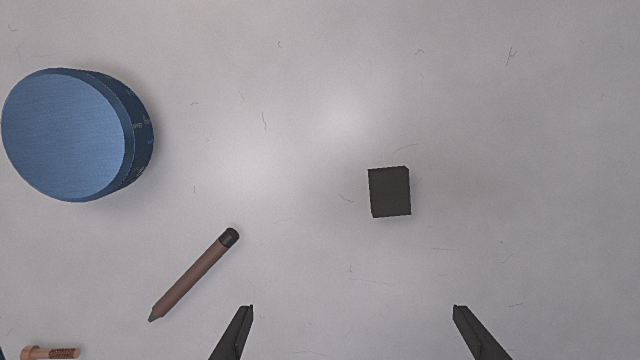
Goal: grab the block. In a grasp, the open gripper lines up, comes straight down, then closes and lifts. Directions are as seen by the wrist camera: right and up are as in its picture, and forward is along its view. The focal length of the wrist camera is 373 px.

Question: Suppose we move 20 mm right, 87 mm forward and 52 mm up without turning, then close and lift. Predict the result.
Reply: It's held firmly, and lifts cleanly.

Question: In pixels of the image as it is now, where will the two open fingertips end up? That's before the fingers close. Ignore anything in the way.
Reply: (304, 194) and (437, 192)

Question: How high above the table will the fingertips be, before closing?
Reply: 8 mm
